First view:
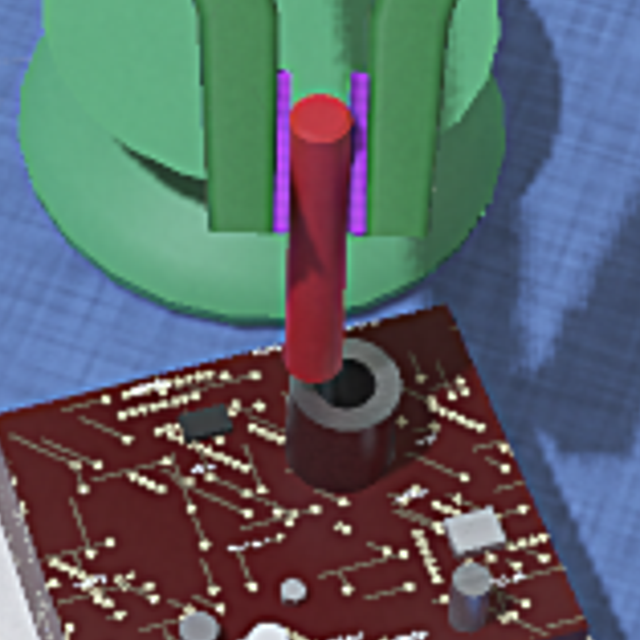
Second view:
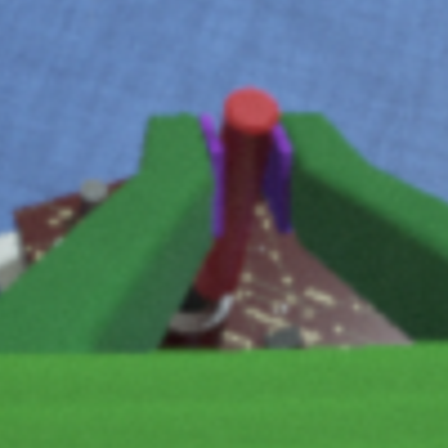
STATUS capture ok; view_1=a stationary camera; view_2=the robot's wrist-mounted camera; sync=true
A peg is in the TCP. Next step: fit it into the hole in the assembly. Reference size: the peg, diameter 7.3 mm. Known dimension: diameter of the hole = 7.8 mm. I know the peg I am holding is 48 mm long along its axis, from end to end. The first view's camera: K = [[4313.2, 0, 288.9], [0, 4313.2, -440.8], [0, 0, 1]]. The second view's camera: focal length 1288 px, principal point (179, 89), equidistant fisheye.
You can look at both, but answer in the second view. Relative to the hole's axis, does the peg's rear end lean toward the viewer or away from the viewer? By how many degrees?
0 degrees
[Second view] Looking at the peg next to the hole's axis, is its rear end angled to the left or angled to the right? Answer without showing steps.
right
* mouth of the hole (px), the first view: (345, 383)
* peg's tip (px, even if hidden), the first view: (313, 361)
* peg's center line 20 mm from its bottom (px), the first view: (316, 263)
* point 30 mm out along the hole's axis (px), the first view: (361, 237)
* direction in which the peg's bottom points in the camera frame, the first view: [-0.01, 0.73, 0.69]
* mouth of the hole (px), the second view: (187, 293)
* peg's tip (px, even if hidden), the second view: (215, 281)
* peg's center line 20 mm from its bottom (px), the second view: (228, 218)
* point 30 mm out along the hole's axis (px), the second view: (196, 196)
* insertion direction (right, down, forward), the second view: [-0.03, 0.60, 0.80]
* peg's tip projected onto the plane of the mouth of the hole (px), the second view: (213, 293)
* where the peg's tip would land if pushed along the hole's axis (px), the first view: (311, 381)
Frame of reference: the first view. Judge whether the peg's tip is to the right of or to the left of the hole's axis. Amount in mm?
4.3 mm left
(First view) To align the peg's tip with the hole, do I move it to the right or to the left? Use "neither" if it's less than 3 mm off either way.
right
